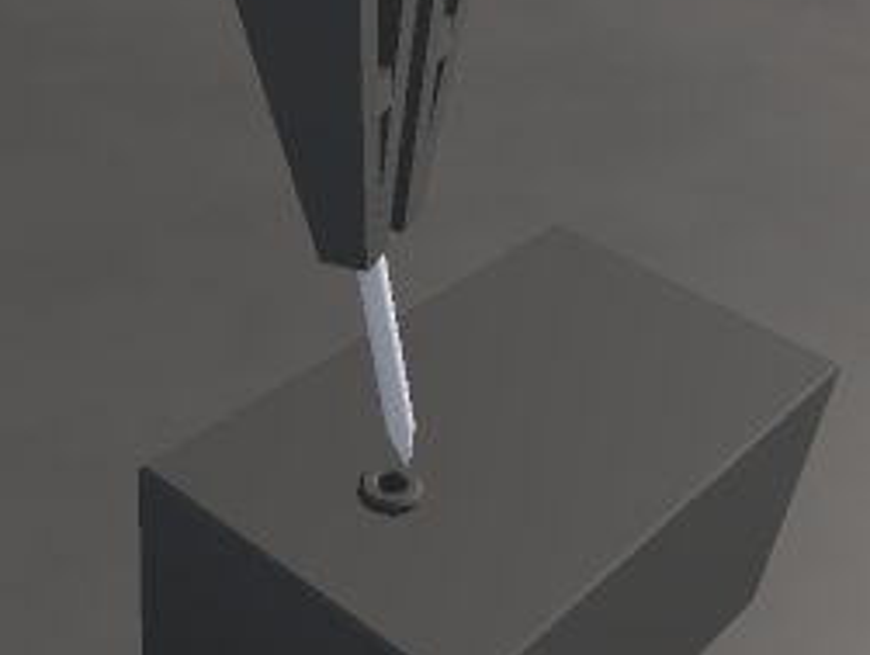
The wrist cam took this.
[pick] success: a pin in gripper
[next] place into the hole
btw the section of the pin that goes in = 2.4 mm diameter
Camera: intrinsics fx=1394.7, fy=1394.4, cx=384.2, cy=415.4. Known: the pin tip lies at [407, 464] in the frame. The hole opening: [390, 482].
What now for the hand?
Tilt the pin's back end 16 deg to the right and 13 deg toward the viewer, pivoting on its leading end. Shift the pin 1.3 mm to the left and 5.7 mm away from the viewer. Then guide it straight in.

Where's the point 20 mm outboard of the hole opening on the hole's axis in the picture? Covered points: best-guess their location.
[413, 310]

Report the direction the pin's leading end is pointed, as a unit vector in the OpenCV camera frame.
[0.16, 0.90, 0.41]

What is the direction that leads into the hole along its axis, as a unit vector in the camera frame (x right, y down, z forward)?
[-0.10, 0.78, 0.62]

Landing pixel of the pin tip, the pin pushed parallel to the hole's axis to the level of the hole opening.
[398, 524]
